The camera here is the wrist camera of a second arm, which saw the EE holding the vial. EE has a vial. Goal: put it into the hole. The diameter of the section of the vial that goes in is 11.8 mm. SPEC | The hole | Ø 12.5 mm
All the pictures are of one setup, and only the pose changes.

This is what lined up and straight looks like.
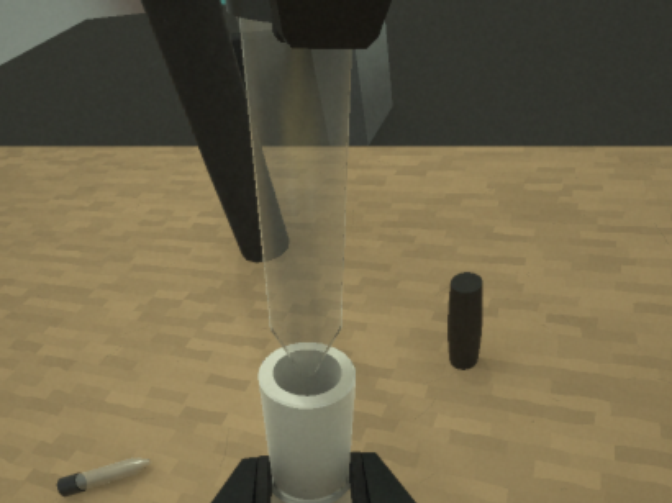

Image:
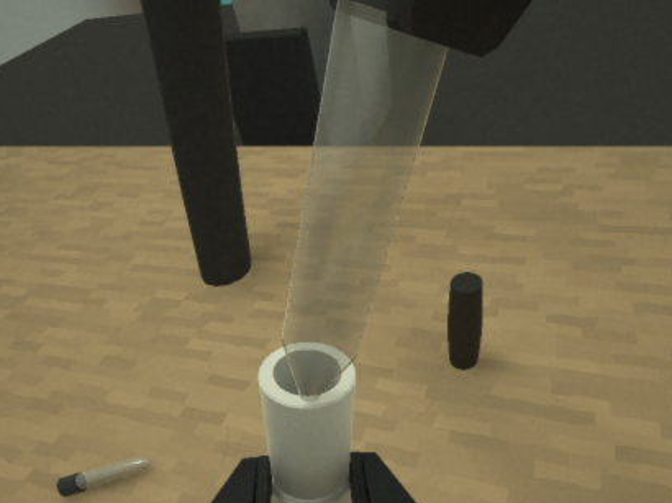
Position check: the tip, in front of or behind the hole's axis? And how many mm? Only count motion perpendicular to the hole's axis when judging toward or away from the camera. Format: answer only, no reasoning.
in front, 8.3 mm
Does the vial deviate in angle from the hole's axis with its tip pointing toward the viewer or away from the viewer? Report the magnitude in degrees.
toward, 5°
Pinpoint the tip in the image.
[308, 396]

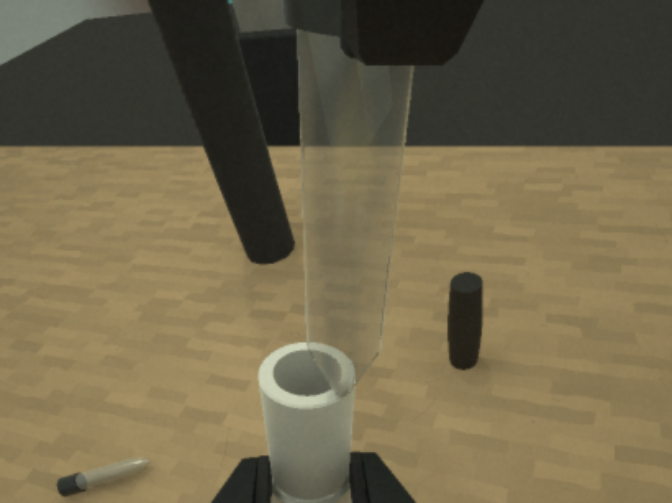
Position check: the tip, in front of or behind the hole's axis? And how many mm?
in front, 5.1 mm
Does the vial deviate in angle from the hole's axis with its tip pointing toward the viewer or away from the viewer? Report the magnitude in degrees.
0°
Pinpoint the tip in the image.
[342, 390]
